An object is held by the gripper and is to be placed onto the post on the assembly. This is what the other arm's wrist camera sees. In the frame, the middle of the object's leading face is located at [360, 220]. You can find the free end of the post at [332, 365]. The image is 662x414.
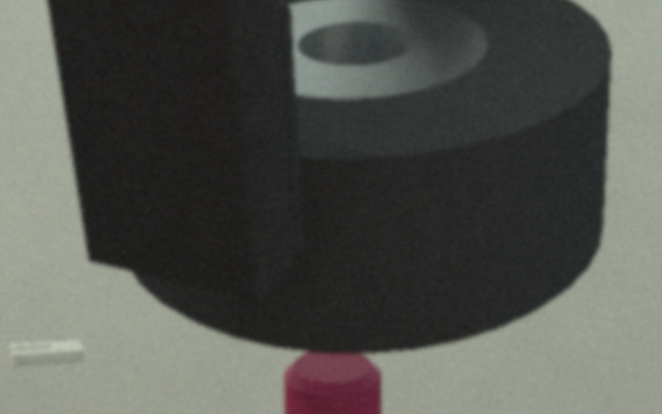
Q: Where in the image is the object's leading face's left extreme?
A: [123, 226]
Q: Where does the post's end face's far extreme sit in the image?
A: [333, 348]
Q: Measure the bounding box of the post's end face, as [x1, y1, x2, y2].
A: [293, 348, 371, 382]
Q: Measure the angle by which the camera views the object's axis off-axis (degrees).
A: 61°
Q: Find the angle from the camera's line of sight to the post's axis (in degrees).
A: 65°
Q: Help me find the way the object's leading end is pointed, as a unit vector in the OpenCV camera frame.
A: [0.04, 0.92, 0.40]
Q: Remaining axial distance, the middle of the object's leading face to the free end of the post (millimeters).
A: 14 mm
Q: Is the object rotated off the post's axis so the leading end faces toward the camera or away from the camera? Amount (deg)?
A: Away, 10°
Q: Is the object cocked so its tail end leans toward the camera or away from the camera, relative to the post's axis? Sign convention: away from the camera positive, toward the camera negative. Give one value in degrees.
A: -10
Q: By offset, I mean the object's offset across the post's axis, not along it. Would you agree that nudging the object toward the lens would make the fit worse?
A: No
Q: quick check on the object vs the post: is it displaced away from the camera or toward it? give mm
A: away from the camera, 1 mm
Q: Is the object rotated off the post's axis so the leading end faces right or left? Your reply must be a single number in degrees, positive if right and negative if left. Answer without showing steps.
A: 2
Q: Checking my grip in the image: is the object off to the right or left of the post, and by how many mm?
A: Right, 3 mm
